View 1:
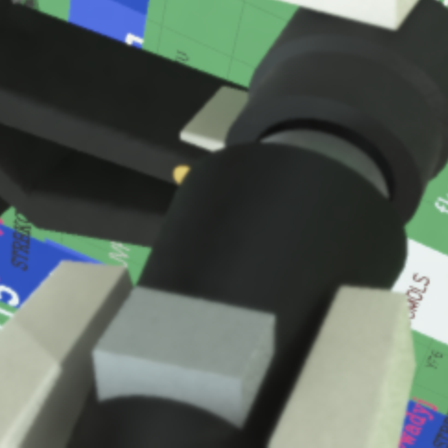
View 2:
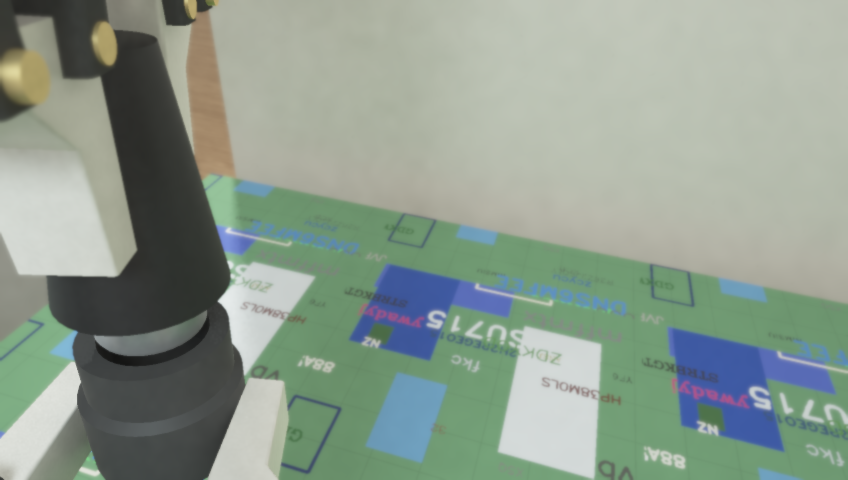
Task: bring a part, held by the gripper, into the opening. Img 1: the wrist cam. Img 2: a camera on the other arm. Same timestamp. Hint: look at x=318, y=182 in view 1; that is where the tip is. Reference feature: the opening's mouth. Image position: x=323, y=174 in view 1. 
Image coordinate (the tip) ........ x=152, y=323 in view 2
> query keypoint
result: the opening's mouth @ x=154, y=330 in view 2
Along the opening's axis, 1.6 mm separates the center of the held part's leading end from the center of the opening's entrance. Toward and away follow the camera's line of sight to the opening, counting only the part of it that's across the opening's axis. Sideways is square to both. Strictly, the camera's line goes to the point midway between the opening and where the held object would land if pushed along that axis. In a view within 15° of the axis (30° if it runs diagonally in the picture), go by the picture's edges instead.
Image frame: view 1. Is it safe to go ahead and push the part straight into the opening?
Yes. It's lined up and straight, so push it straight in.
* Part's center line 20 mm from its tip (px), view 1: x=252, y=306
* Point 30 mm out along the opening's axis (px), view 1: x=219, y=369
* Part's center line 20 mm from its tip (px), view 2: x=132, y=223
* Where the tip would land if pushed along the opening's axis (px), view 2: x=154, y=330
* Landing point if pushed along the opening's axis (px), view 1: x=323, y=174
